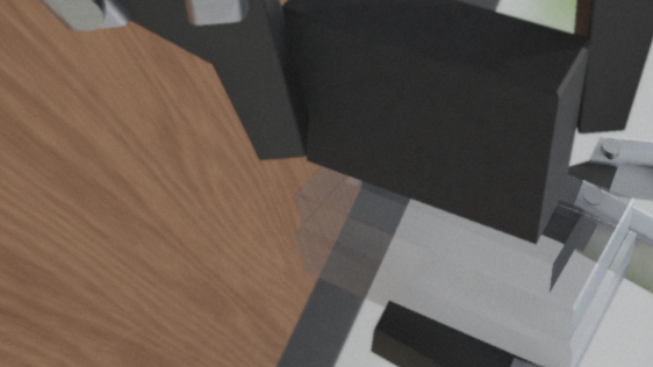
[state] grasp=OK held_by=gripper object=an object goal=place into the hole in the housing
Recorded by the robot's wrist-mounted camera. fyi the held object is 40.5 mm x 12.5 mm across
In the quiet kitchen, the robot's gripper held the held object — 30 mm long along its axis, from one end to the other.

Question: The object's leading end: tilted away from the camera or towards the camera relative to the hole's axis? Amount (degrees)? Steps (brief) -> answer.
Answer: If it were straight, the object would be seen about 44° from end-on
It's seen about 43° from end-on
Its tail end leans 44 - 43 = 1° towards the camera, so its leading end points away from the camera
=> away, 1 deg

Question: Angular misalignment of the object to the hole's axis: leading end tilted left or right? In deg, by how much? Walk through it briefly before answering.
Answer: Leading end at (434, 176)
20 mm back along its center line: (432, 80)
If it were straight, that would be at (427, 78)
The difference has a component of 5.2 px right
At about 7.03 px/mm, that's 5.2 / 7.03 = 0.7 mm
Its tail end leans asin(0.7 / 20) = 2° that way, so its leading end points left
=> left, 2 deg

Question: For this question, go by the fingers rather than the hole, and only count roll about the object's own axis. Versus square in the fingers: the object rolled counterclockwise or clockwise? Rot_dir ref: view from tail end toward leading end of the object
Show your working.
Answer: Across its leading end, its midline runs from (329, 139) to (547, 217)
Square in the fingers, that would run from (312, 182) to (554, 171)
So it's rolled about 29° clockwise
=> clockwise

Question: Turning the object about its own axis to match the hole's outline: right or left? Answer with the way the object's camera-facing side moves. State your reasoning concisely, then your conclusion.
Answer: Across its leading end, its midline runs from (329, 139) to (547, 217)
Matched to the hole, that would run from (333, 135) to (544, 222)
So it's rolled about 4° right
=> left

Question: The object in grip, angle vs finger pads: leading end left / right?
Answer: left

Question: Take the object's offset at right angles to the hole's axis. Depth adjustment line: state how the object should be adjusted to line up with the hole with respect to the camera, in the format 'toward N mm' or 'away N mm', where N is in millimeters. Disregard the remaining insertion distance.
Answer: away 7.4 mm
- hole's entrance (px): (462, 195)
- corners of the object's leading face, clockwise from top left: (346, 118), (560, 192), (534, 243), (311, 162)
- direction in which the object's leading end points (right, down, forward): [0.00, 0.60, 0.80]
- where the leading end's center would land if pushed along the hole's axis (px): (437, 227)
